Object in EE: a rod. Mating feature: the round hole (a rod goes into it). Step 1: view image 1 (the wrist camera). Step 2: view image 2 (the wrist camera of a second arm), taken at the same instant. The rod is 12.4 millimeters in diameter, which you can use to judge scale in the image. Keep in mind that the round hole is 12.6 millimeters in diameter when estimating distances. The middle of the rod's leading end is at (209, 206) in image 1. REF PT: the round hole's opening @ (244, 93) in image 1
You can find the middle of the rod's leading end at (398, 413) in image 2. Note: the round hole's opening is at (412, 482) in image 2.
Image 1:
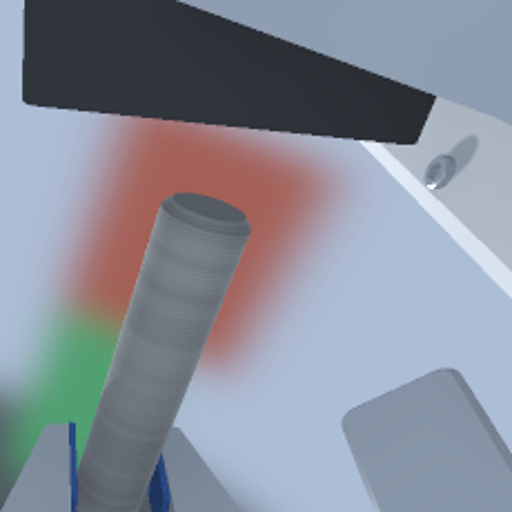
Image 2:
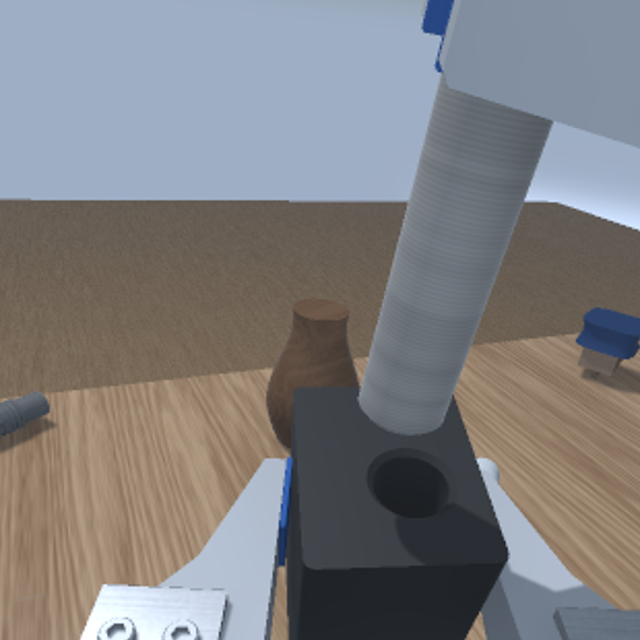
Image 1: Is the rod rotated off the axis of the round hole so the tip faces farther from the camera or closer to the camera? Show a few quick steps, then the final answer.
Tip at (209, 206)
50 mm back along its center line: (110, 482)
If it were straight, that would be at (149, 465)
The difference has a component of 29.2 px closer to the camera
At about 4.18 px/mm, that's 29.2 / 4.18 = 7.0 mm
Its rear end leans asin(7.0 / 50) = 8° that way, so its tip points farther from the camera
Answer: farther

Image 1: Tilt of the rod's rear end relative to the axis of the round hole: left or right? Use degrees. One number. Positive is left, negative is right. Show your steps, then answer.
Tip at (209, 206)
50 mm back along its center line: (110, 482)
If it were straight, that would be at (149, 465)
The difference has a component of 33.1 px left
At about 5.66 px/mm, that's 33.1 / 5.66 = 5.8 mm
Its rear end leans asin(5.8 / 50) = 7° that way, so its tip points right
Answer: +7

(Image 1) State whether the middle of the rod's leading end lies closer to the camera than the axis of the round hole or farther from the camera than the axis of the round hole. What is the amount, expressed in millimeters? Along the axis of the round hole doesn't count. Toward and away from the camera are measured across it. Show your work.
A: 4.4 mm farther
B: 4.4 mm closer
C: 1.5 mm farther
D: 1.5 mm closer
Image 1: tip at (209, 206), round hole at (244, 93)
Image 2: tip at (398, 413), round hole at (412, 482)
Let g be the gap along the axis, d the offset away from image 1's camera, and s the offset to the right in image 1
s ≈ -1.0 mm
In image 1 it looks 13.7 mm out along the axis: 0.97 g - 0.24 d = 13.7
In image 2 it looks -4.3 mm across the axis (right is positive): -0.85 d + 0.53 s = -4.3
Solving: g = 15.2 mm, d = 4.4 mm
Answer: A
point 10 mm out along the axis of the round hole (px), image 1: (223, 182)
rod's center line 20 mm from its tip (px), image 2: (439, 283)
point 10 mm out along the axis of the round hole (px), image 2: (423, 439)
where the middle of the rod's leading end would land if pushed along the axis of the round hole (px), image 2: (383, 481)
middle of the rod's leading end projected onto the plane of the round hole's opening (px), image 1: (238, 82)

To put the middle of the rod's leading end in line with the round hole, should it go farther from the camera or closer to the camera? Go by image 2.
farther

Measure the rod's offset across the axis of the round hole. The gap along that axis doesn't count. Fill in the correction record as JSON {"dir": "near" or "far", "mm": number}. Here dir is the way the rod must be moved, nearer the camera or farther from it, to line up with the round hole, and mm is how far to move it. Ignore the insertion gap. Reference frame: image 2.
{"dir": "far", "mm": 1.4}

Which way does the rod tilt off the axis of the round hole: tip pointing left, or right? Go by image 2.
left
